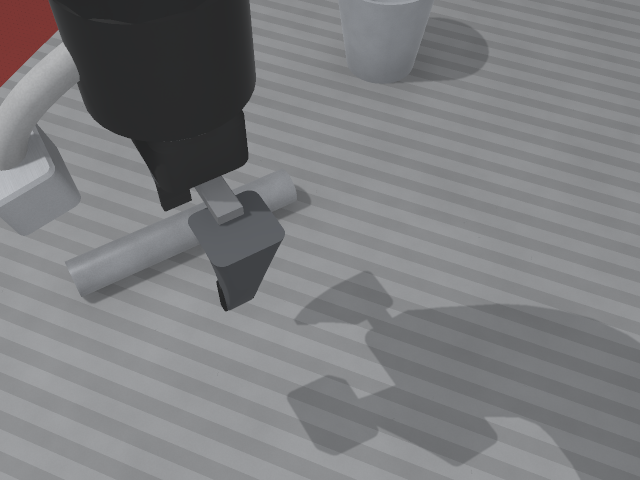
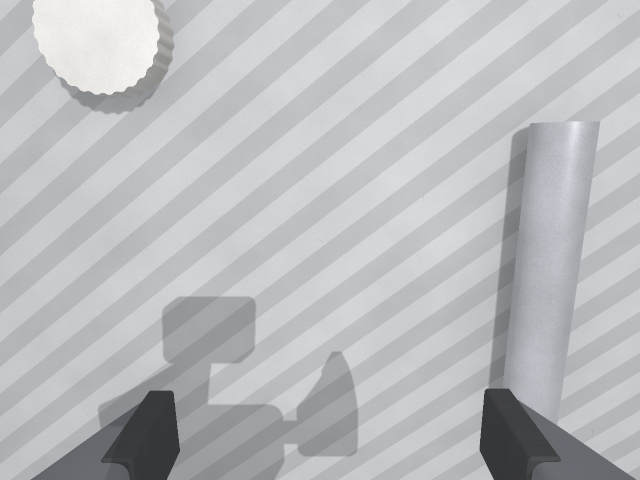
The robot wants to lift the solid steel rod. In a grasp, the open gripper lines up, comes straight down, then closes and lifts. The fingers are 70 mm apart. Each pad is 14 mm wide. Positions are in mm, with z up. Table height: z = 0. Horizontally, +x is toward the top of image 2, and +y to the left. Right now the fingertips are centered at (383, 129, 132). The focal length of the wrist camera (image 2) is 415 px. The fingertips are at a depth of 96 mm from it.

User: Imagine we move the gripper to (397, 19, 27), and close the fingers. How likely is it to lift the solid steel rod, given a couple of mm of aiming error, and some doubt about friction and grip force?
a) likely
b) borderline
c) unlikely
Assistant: c
